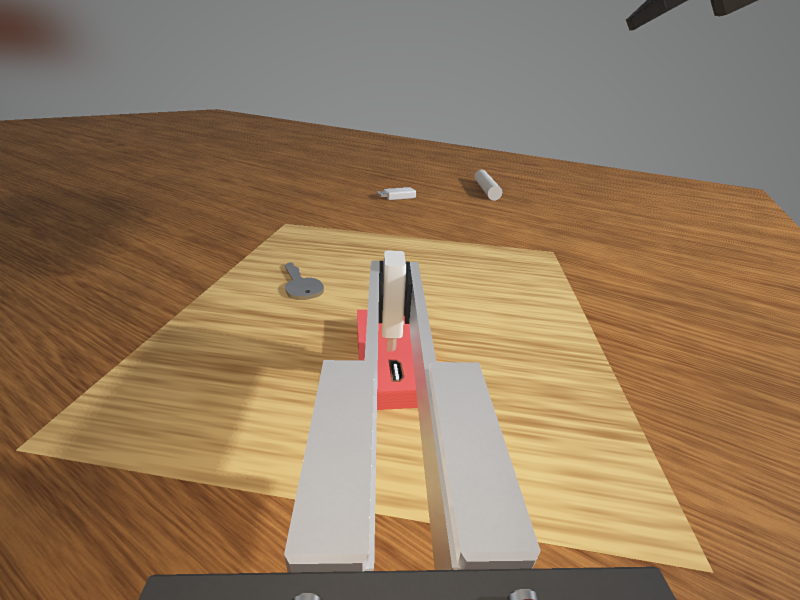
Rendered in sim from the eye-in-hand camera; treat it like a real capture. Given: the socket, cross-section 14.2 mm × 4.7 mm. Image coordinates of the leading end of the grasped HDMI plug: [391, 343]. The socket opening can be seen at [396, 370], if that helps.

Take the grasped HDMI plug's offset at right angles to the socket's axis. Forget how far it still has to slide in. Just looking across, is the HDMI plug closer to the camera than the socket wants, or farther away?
farther away

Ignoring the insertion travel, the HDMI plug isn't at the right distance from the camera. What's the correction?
Bring it closer to the camera.
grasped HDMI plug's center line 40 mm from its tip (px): [394, 269]
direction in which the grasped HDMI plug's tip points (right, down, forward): [-0.05, 0.87, 0.48]
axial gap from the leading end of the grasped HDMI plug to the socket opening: 7.7 mm
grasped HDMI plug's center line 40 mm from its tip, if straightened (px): [395, 270]
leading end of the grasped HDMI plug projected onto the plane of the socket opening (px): [390, 355]
